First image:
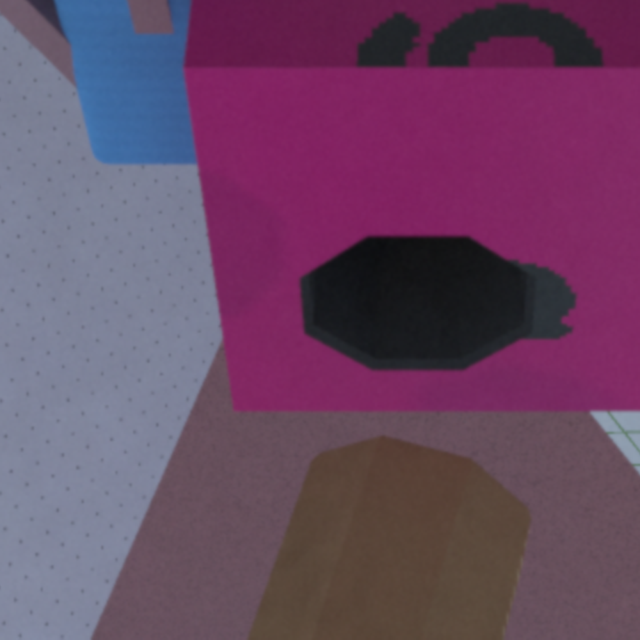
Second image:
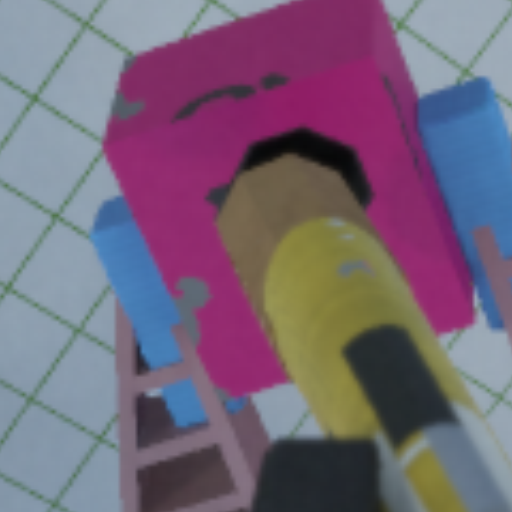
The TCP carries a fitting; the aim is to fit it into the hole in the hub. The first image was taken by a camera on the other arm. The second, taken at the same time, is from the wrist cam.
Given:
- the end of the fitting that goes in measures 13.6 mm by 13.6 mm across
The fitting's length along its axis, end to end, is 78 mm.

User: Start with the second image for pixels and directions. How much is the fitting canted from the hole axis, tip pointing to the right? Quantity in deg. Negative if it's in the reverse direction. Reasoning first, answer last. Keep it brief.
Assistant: Tip at [283, 217]
50 mm back along its center line: [419, 453]
If it were straight, that would be at [264, 500]
The difference has a component of 151.2 px to the right
At about 12.17 px/mm, that's 151.2 / 12.17 = 12.4 mm
Its back end leans asin(12.4 / 50) = 14° that way, so its tip points to the left
Answer: -14
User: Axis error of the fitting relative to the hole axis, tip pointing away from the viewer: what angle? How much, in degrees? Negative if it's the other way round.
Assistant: 5
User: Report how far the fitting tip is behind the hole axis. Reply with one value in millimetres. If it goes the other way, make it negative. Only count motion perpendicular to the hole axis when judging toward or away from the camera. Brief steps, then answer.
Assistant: The second image: tip at [283, 217], hole at [300, 192]
The first image: tip at [421, 502], hole at [417, 306]
Let g be the gap along the axis, d the offset away from the second image's camera, and s the offset to the right in the second image
s ≈ -1.6 mm
In the second image it looks 2.7 mm out along the axis: 0.45 g + 0.89 d + 0.01 s = 2.7
In the first image it looks 11.9 mm out along the axis: 0.82 g - 0.52 d - 0.23 s = 11.9
Solving: g = 12.1 mm, d = -3.1 mm
Answer: -3.1
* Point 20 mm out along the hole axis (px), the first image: [418, 598]
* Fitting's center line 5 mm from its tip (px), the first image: [399, 574]
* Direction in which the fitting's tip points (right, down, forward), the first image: [0.26, -0.71, 0.66]
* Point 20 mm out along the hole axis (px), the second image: [295, 282]
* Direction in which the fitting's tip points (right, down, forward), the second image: [-0.32, -0.50, 0.80]
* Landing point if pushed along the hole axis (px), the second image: [287, 166]
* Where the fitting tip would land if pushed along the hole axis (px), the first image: [420, 337]
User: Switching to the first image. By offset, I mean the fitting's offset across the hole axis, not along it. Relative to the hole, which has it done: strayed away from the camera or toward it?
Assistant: away
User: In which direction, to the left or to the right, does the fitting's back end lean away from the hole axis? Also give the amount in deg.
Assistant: Left, 15°
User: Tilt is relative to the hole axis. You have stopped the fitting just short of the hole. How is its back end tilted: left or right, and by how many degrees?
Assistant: Left, 15°
